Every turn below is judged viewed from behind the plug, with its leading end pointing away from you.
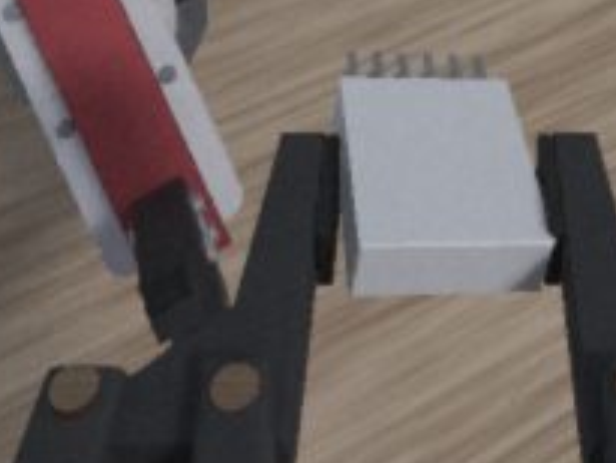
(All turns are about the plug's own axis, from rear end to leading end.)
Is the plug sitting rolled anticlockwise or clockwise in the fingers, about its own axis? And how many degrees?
clockwise, 10°

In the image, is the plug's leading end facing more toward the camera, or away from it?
away
